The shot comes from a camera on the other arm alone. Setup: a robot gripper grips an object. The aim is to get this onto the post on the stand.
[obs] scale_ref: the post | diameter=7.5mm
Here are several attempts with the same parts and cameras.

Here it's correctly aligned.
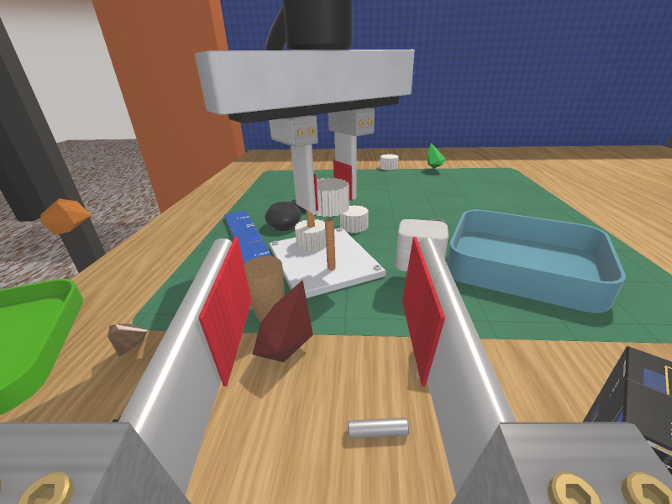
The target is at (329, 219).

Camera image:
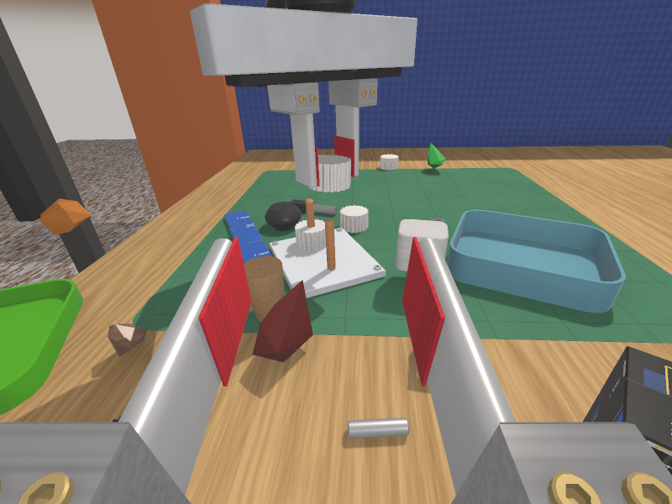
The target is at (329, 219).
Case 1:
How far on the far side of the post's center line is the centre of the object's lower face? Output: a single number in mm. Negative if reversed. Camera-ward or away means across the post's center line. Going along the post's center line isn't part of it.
0.2
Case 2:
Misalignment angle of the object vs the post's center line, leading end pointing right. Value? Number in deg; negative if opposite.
-2.3

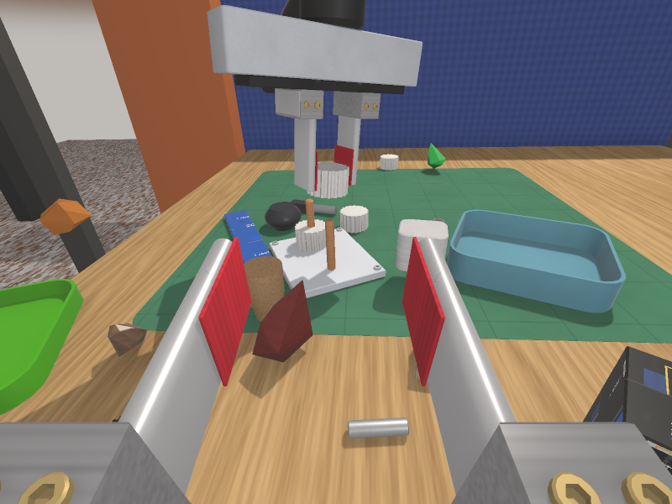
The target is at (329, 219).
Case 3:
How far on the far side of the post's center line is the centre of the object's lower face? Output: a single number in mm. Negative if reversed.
3.4
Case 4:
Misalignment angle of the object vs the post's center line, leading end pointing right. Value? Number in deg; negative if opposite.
-4.8

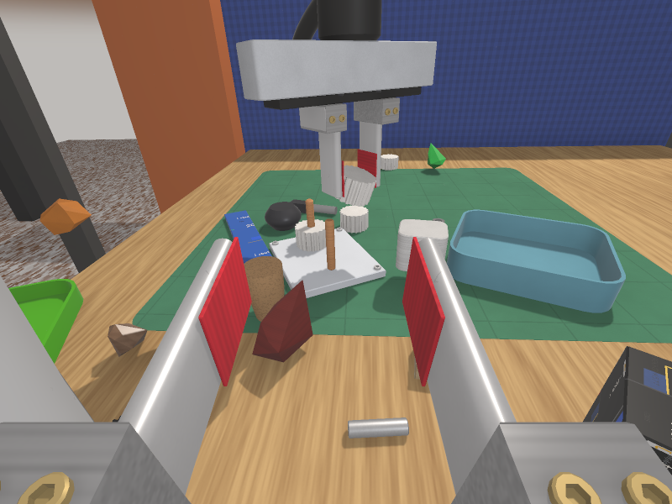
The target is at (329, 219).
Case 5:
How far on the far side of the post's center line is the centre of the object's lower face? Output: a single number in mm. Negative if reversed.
14.3
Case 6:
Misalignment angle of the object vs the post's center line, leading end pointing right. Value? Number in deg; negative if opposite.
-16.7

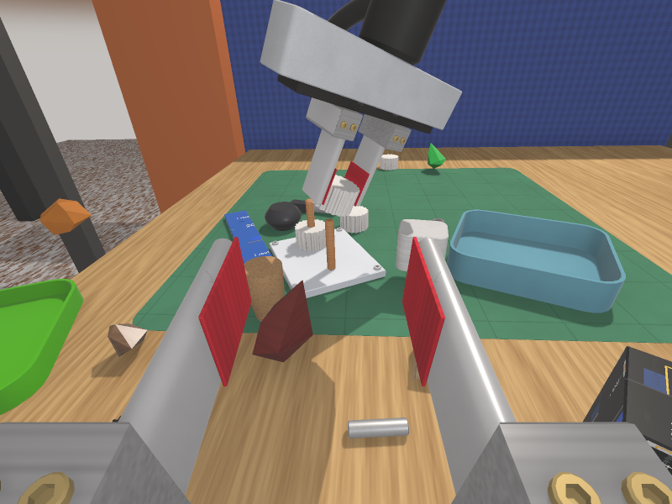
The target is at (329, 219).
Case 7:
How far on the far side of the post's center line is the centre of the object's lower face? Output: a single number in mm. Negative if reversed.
-4.2
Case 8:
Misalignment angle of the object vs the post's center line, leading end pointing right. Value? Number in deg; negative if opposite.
-22.1

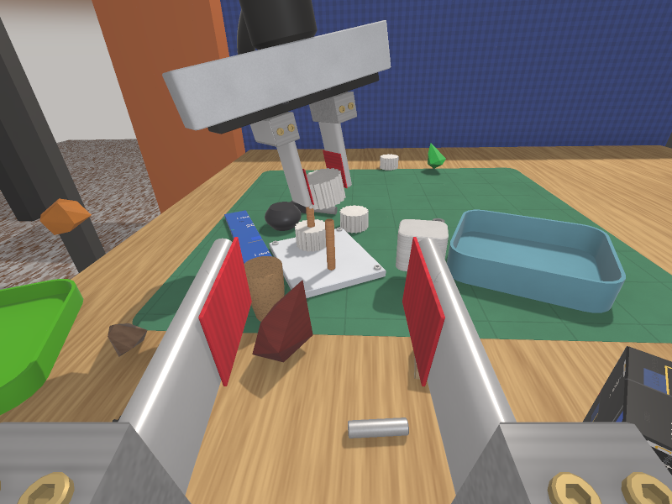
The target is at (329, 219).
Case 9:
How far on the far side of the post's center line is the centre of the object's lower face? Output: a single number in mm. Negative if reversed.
3.1
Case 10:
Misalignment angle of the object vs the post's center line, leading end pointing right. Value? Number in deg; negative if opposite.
10.0
